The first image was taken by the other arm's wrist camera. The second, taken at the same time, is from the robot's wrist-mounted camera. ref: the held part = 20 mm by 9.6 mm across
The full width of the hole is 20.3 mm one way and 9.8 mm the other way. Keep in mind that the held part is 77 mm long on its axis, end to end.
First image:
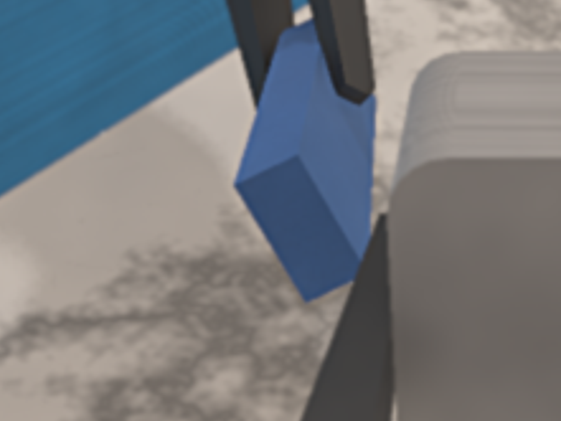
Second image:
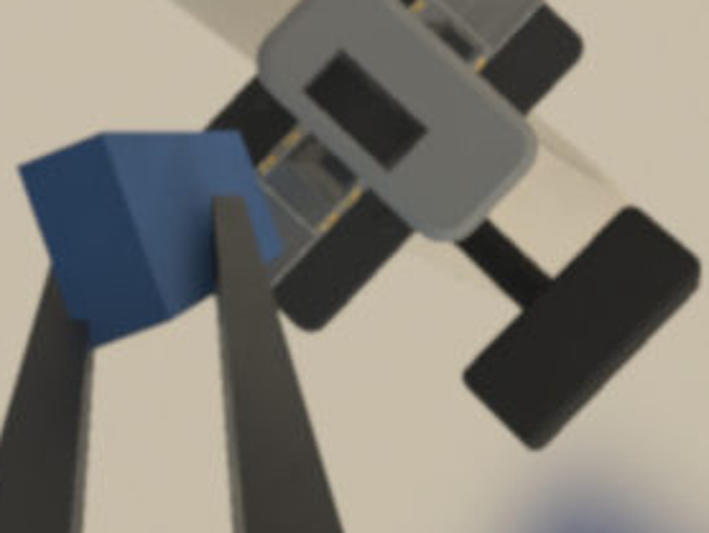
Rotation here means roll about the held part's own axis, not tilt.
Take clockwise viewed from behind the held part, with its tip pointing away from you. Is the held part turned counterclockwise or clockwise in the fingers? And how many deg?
counterclockwise, 21 degrees
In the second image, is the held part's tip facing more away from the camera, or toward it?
away
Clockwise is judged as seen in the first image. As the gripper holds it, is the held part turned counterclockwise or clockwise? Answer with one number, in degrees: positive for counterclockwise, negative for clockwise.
-21
